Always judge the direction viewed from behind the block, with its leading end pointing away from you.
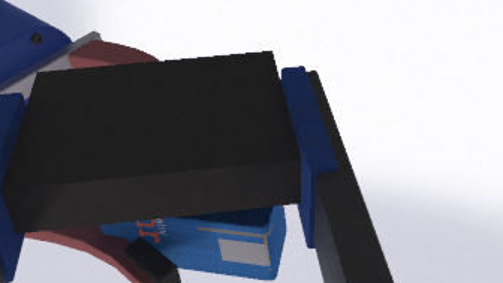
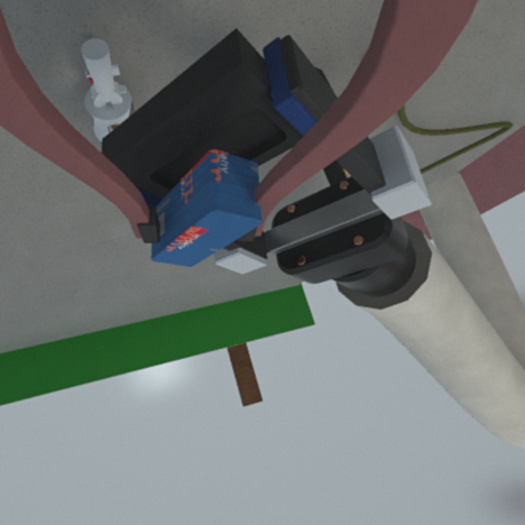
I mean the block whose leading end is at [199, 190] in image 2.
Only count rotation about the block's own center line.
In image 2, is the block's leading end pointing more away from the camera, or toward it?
Away

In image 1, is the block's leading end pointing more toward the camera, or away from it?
Toward

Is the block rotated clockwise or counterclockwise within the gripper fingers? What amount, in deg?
Clockwise, 29°

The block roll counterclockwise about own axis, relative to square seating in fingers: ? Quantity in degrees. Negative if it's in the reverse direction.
-29
